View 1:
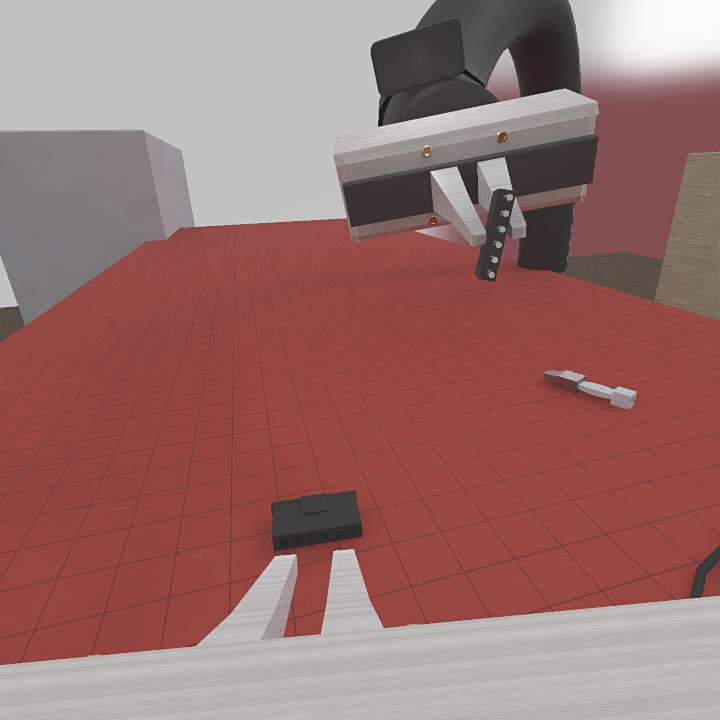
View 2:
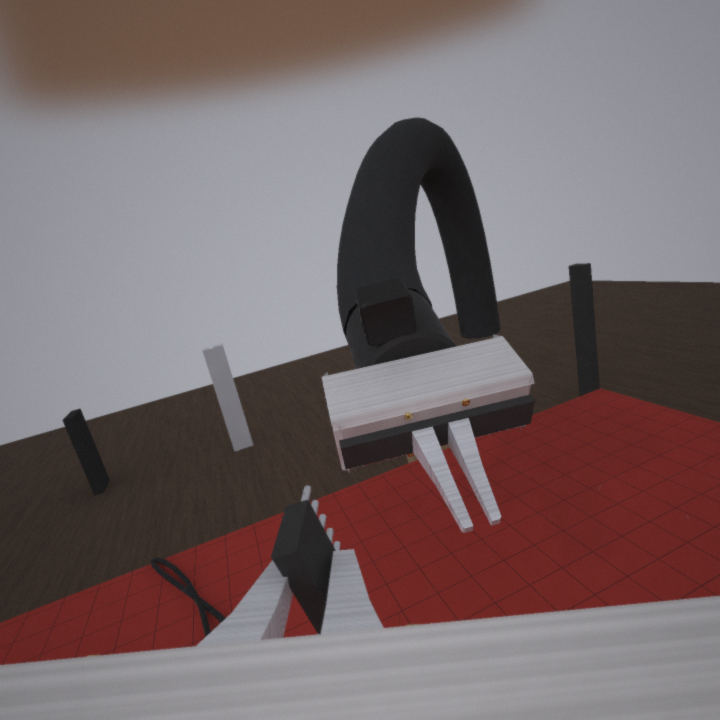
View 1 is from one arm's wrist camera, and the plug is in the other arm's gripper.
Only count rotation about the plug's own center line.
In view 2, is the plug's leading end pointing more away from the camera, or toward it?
away
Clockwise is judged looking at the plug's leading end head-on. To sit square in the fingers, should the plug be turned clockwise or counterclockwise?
counterclockwise
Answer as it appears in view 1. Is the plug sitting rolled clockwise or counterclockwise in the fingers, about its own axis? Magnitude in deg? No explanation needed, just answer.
18 degrees clockwise
